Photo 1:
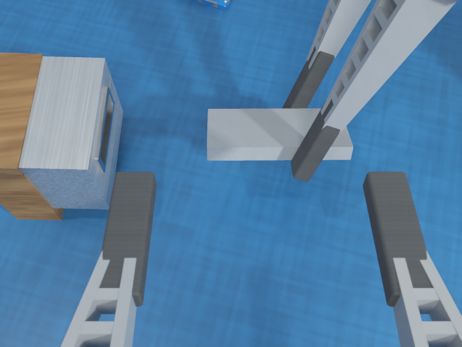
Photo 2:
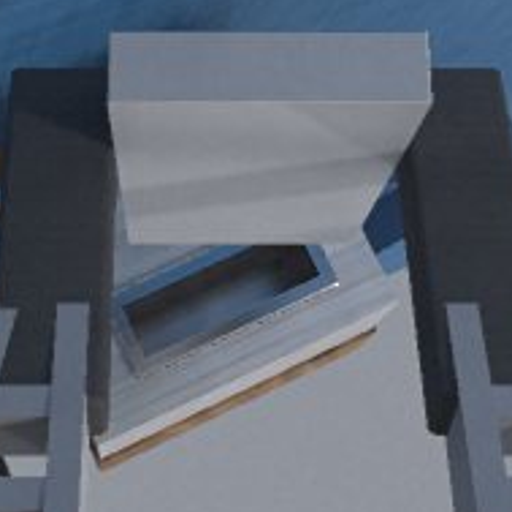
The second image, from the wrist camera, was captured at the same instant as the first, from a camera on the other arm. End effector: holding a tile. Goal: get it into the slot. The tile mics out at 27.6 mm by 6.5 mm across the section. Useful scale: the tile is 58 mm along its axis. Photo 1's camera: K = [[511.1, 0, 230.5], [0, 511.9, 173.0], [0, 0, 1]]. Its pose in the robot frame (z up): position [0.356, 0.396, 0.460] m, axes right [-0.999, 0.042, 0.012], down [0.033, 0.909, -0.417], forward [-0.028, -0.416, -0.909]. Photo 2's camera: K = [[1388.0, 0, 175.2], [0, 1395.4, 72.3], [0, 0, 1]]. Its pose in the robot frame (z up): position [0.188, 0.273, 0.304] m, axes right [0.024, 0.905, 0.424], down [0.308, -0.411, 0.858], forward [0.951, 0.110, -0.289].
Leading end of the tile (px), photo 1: (207, 133)
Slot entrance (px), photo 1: (107, 129)
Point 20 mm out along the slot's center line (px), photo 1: (155, 130)
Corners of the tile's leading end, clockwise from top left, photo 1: (207, 108), (208, 121), (207, 160), (206, 147)
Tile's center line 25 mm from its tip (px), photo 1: (267, 133)
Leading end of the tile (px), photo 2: (239, 218)
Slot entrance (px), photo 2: (221, 290)
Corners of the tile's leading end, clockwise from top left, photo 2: (129, 192), (348, 192), (351, 243), (129, 243)
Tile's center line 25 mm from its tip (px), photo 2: (249, 166)
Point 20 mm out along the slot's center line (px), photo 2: (231, 263)
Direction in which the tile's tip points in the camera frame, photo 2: [0.00, 0.32, 0.95]
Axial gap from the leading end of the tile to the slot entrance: 42 mm
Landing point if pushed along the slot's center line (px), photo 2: (218, 282)
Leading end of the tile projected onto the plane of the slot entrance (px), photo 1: (107, 131)
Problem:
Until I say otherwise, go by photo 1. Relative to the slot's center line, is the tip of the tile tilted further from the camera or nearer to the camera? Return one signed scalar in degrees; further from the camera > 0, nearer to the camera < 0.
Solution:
-1
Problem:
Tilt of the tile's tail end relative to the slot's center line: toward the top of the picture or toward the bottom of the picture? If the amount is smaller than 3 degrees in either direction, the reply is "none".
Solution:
none
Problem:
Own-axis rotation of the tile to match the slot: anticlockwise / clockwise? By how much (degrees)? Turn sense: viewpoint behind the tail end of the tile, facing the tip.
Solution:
Anticlockwise, 25 degrees
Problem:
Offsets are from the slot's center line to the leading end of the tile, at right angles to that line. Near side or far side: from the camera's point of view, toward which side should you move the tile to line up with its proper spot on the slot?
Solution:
Near side
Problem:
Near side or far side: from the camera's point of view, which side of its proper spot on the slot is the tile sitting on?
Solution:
Far side
